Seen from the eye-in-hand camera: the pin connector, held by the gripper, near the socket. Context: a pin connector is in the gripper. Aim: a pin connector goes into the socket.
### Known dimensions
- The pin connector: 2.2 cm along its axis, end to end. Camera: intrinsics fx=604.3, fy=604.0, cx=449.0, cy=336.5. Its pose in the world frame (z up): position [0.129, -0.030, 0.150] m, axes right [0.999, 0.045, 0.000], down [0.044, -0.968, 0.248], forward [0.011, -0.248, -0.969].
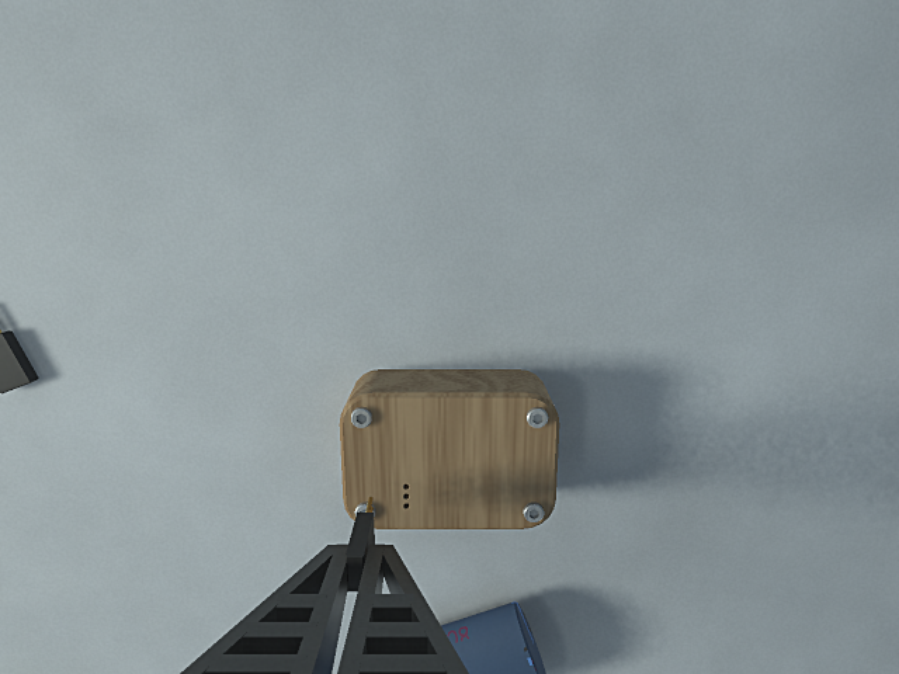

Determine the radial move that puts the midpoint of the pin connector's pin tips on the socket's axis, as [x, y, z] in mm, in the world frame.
[7.4, -1.2, 0.0]
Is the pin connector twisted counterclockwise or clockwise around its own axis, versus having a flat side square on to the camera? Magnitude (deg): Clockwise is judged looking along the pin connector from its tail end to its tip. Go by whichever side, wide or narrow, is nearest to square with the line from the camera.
13.8° counterclockwise
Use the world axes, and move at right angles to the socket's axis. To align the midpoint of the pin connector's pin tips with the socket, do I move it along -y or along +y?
-y
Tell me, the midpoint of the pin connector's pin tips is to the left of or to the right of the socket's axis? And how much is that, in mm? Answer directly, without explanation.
7.5 mm left
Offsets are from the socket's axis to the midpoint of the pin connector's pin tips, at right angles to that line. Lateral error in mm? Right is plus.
-7.5 mm
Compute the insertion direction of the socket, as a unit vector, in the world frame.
[0.00, 0.00, -1.00]
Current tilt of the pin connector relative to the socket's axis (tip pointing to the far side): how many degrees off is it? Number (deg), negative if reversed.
-4.4
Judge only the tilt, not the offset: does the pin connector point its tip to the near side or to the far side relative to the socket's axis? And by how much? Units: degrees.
4.4° to the near side
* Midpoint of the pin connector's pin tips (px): (371, 508)
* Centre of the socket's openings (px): (406, 496)
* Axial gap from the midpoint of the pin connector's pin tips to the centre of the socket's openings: 7.9 mm
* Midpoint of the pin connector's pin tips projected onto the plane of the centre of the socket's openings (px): (375, 490)
